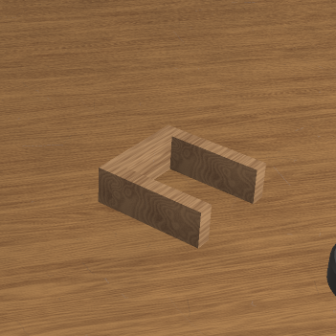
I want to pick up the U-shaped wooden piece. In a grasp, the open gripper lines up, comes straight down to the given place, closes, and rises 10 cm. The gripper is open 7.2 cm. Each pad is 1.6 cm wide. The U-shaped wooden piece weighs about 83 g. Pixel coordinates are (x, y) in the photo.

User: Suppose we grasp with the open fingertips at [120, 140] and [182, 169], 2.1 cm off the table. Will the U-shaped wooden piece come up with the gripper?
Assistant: Yes
